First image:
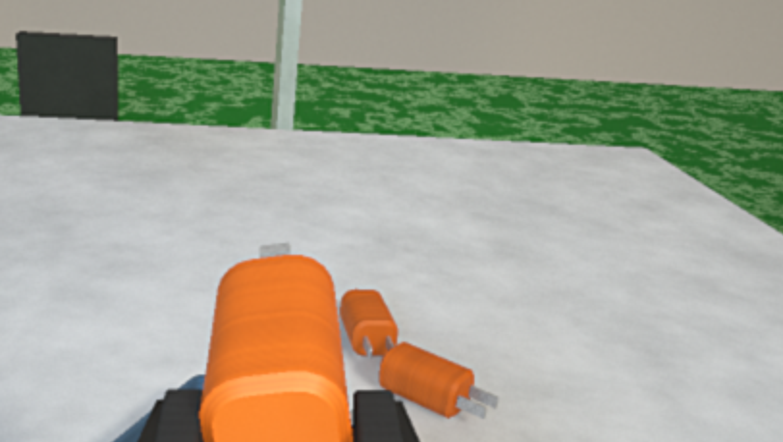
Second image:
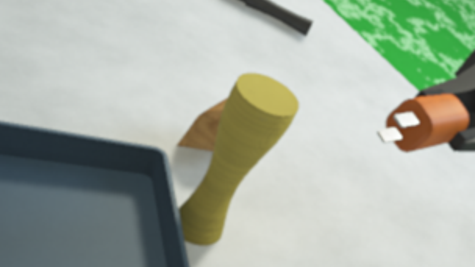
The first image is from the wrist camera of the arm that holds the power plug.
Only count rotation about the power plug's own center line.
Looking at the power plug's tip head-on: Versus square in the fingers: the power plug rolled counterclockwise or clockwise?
Clockwise
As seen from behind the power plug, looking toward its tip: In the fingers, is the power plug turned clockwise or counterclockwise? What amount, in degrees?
Counterclockwise, 8°
